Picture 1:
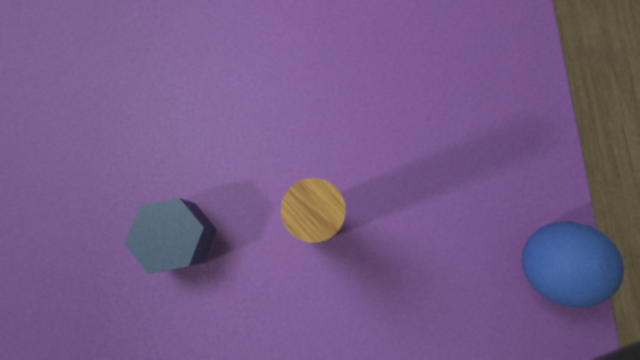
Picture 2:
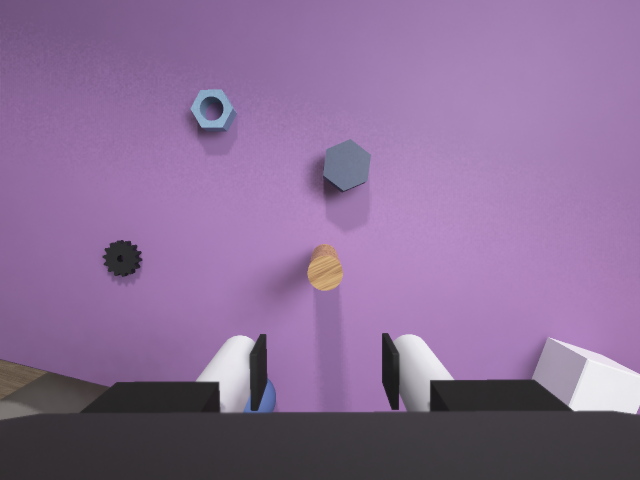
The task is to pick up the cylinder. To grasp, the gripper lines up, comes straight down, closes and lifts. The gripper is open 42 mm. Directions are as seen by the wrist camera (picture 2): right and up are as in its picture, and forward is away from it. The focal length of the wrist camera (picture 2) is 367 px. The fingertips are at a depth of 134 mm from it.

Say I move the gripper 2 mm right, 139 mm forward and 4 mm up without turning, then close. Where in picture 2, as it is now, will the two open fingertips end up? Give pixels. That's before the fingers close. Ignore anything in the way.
[296, 292] and [352, 292]

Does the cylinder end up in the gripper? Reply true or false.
false

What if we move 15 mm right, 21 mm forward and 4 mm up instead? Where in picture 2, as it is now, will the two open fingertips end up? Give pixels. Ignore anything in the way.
[309, 332] and [408, 331]

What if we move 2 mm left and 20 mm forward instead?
[270, 342] and [369, 342]

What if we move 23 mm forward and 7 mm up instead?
[274, 325] and [372, 324]

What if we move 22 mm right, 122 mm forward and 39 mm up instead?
[323, 246] and [383, 245]

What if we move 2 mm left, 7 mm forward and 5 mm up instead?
[264, 338] and [373, 337]

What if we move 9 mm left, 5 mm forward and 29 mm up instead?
[244, 278] and [354, 277]

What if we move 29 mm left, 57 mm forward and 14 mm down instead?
[226, 350] and [306, 349]

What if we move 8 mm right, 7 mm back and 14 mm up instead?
[286, 323] and [407, 322]
